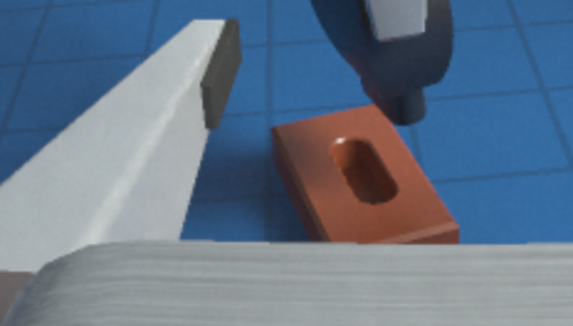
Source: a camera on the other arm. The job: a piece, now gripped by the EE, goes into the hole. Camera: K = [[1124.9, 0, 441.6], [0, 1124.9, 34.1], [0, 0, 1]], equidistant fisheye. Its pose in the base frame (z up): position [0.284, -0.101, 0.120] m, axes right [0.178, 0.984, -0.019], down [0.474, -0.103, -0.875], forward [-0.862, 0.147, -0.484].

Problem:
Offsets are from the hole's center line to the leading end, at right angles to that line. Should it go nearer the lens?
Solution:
No
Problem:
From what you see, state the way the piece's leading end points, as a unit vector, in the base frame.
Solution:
[0.12, 0.13, -0.99]
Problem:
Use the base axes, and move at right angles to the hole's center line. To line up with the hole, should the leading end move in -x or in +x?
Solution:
-x
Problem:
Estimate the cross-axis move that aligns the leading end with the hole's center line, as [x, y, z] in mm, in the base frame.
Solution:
[-1.9, -5.4, 0.0]
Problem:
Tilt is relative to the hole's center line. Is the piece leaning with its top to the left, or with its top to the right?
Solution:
Top to the left
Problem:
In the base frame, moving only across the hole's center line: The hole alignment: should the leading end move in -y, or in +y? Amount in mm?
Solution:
-y, 5.4 mm
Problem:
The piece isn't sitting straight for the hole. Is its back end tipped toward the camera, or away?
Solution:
Away
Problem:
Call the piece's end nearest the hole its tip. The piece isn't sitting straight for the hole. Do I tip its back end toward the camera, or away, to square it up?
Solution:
Toward
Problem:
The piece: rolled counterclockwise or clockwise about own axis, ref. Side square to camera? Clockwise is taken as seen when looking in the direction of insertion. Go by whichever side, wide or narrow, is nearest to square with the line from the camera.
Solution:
Counterclockwise
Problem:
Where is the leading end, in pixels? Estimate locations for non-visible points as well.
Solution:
(394, 102)
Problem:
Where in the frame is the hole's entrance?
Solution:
(363, 168)
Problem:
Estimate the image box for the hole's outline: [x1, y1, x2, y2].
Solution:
[332, 137, 395, 202]
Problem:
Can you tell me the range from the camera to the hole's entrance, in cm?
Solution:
18.2 cm
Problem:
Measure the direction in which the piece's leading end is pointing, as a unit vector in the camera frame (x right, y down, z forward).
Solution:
[0.16, 0.90, 0.39]
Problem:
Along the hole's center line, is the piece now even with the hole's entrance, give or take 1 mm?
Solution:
No
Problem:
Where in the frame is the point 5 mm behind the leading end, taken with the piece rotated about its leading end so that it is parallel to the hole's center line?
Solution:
(393, 74)
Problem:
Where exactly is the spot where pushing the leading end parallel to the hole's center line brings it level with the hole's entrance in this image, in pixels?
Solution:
(397, 171)
